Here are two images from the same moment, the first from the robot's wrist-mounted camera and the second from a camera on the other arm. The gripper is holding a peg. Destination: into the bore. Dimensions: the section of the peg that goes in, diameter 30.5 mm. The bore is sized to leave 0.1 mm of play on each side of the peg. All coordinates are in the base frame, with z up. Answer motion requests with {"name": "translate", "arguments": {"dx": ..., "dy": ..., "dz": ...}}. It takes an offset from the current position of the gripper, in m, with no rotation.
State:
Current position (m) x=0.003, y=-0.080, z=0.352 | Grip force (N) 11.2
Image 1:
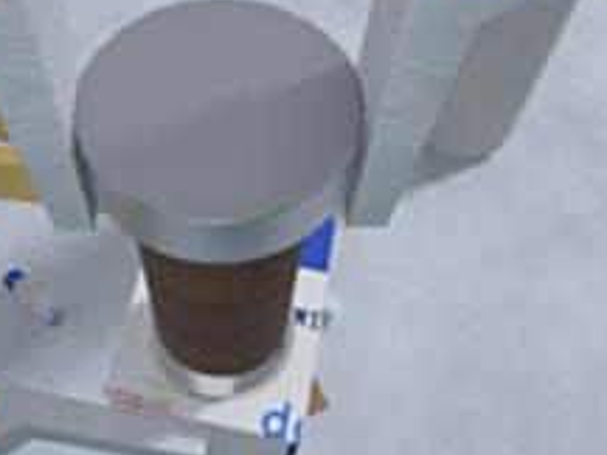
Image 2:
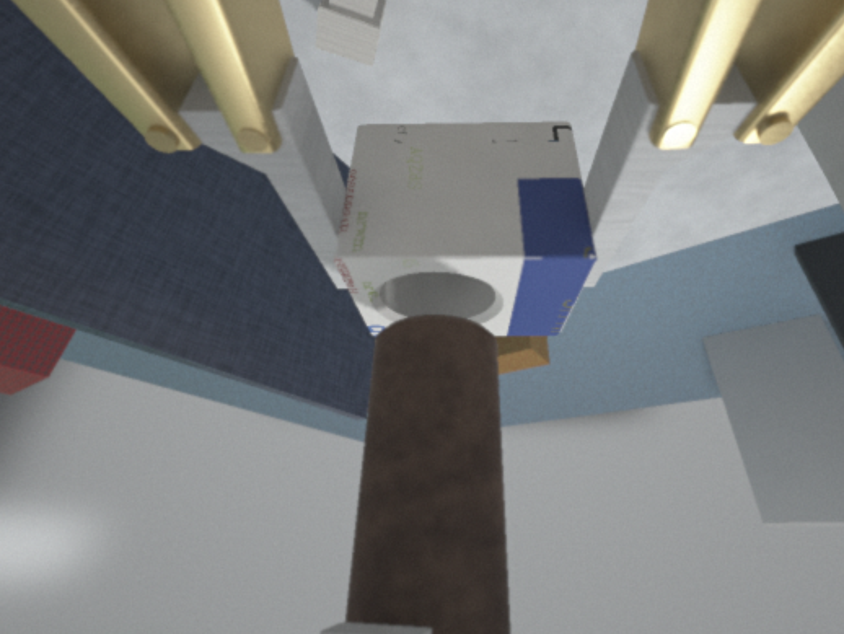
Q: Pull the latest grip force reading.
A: 11.2 N
